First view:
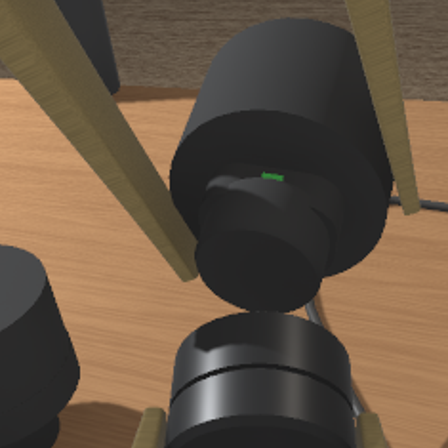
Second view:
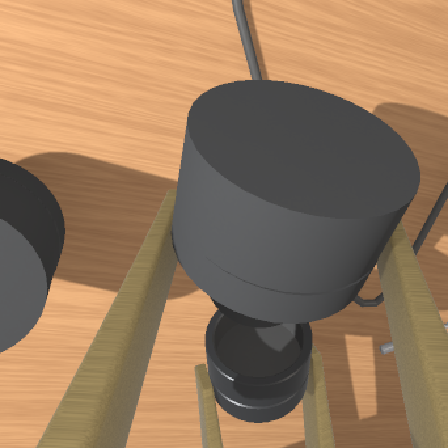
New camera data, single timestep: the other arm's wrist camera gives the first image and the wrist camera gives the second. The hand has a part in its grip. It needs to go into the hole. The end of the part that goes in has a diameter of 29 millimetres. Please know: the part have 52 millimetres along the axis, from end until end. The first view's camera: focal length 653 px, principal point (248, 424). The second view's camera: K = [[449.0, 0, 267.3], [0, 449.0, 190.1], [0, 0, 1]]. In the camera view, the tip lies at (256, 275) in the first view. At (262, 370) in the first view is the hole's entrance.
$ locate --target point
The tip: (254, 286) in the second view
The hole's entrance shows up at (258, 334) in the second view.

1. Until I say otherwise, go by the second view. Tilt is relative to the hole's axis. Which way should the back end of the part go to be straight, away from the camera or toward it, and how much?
Away from the camera, 2 degrees.
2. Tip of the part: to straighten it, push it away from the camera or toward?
Toward
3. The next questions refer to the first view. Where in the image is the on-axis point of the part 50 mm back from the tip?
(299, 124)
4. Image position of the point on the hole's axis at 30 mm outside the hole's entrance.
(264, 265)
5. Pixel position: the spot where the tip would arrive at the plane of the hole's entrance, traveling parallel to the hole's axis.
(252, 366)
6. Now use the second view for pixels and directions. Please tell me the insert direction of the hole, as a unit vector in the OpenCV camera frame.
[-0.02, 0.80, 0.60]
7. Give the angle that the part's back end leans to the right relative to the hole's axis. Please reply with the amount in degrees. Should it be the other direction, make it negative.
13
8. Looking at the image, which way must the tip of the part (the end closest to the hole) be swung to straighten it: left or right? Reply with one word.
right
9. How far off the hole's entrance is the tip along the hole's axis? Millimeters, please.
25.6 mm
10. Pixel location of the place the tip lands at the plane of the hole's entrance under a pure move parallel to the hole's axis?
(254, 339)
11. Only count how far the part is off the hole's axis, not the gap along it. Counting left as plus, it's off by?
1.4 mm
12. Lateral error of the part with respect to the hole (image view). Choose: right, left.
Left
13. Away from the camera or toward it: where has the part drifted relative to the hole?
Toward it
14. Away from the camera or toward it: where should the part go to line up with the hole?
Away from it
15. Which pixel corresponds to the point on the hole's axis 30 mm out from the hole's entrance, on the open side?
(259, 271)
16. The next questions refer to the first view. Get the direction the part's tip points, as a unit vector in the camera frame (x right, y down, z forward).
[-0.23, 0.87, -0.44]
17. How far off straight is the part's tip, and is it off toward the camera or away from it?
7°, away from the camera
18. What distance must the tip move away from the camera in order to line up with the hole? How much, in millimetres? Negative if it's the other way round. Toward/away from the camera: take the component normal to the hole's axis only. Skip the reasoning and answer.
1.1
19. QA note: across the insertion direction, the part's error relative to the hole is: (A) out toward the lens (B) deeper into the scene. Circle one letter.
A
